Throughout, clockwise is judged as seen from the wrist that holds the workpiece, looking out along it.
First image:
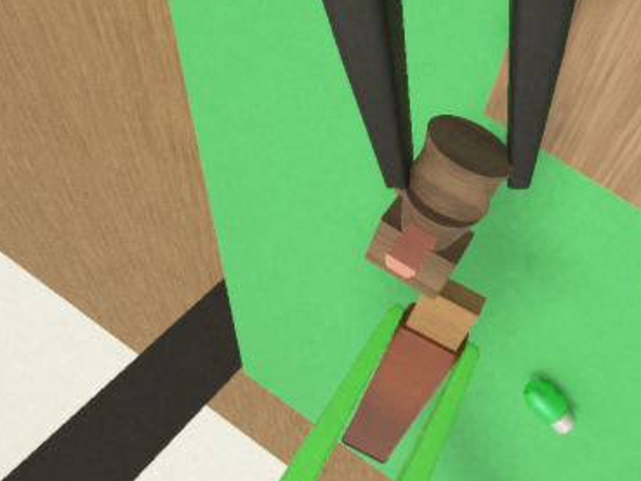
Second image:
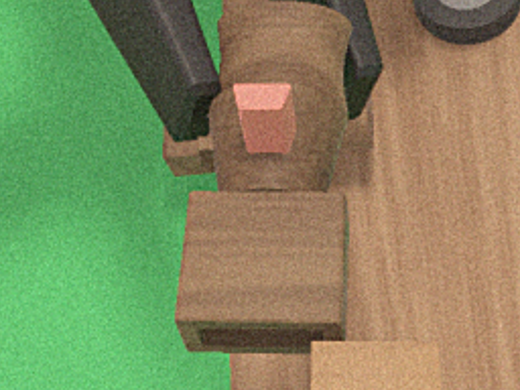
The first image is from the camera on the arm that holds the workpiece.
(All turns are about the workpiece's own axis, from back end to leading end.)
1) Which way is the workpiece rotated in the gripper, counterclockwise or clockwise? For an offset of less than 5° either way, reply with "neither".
clockwise
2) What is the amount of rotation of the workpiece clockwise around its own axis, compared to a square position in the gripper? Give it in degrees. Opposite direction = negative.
+23.2
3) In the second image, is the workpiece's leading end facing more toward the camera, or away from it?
toward
